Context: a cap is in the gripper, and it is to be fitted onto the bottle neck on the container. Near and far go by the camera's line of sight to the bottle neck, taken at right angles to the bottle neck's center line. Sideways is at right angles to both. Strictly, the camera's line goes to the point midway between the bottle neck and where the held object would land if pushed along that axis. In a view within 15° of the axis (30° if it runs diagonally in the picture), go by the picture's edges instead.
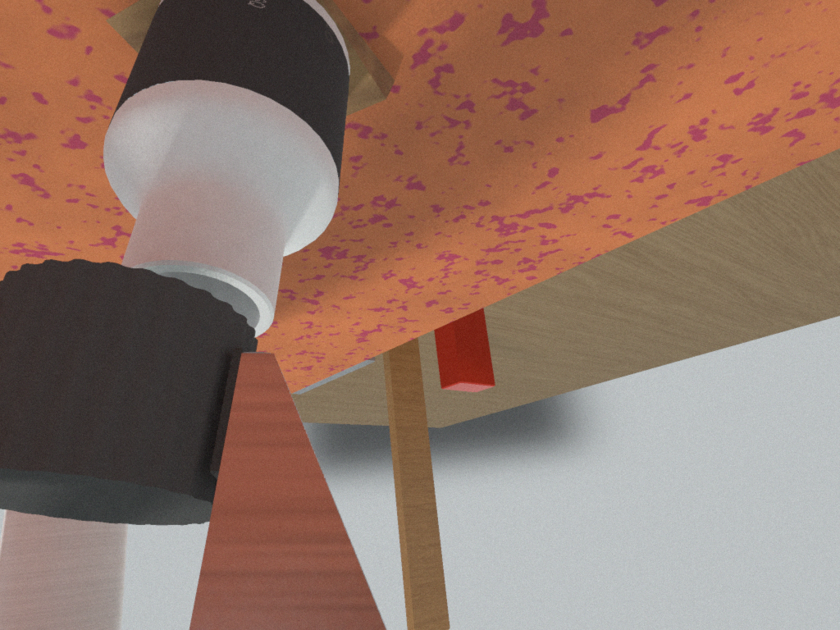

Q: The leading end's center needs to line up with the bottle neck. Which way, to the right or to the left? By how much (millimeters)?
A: 9 mm right
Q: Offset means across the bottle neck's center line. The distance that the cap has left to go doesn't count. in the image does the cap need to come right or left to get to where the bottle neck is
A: right
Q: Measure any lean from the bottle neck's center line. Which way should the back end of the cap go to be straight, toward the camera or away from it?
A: Toward the camera, by 5°.
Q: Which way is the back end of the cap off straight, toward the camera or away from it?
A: Away from the camera, by 5°.
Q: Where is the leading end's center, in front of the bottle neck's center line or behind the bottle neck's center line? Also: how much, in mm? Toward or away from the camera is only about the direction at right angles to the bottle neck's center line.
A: 21 mm in front
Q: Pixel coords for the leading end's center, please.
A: (136, 324)
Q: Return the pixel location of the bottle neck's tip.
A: (196, 308)
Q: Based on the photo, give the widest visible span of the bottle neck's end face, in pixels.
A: 156
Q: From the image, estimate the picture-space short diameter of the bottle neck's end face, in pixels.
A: 75
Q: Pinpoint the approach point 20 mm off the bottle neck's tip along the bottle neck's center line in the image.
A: (173, 402)
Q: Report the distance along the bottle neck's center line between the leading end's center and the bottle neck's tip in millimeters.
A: 17 mm
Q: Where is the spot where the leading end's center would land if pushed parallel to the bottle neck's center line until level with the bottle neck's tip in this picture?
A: (162, 236)
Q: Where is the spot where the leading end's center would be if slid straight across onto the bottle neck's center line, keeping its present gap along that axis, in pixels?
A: (177, 388)
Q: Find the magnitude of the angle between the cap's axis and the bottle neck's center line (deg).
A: 5
